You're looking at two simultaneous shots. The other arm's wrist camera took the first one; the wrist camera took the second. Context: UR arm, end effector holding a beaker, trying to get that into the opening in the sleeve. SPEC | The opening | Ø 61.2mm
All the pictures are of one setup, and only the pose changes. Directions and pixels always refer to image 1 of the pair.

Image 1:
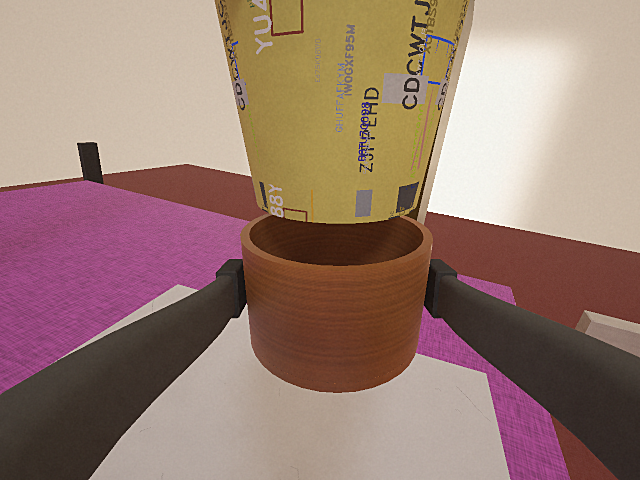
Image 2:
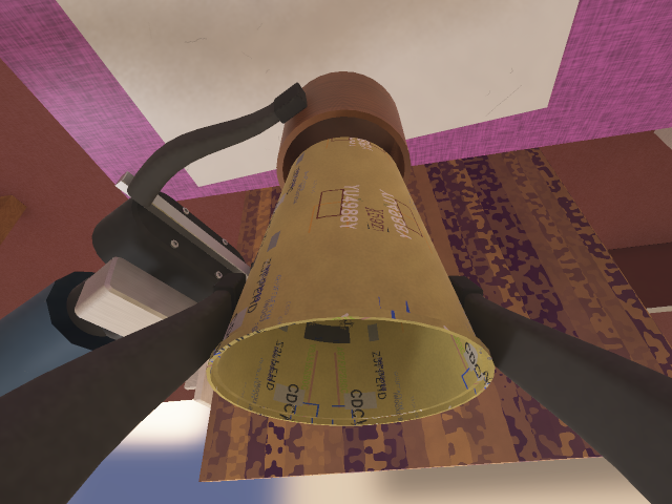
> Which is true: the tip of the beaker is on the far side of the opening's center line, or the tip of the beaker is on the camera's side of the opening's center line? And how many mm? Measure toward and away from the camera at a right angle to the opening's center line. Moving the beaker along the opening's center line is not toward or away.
0 mm
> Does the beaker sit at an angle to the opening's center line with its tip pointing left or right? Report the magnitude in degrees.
0 degrees
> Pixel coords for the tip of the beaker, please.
(335, 199)

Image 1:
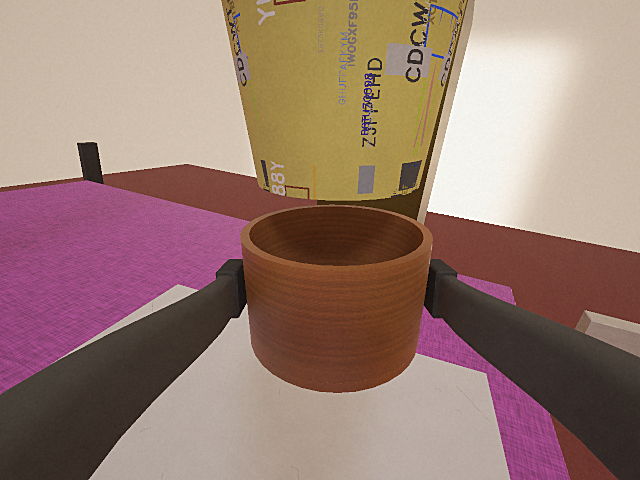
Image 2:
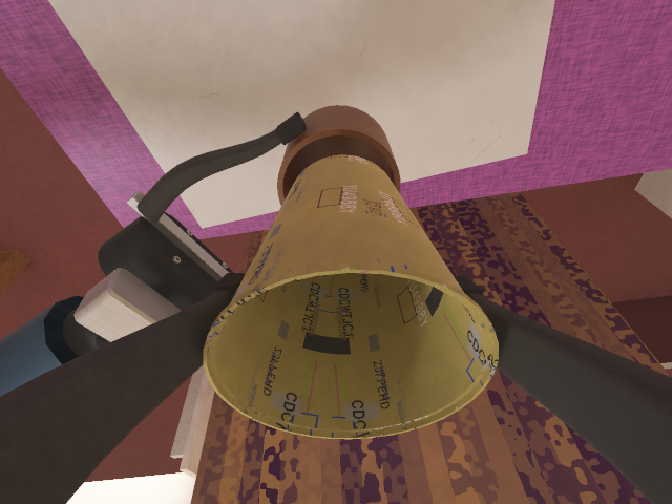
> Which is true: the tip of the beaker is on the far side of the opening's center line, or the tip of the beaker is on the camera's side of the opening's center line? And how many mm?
far side, 2 mm
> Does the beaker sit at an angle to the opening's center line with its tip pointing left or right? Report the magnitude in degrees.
0 degrees
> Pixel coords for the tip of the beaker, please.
(337, 181)
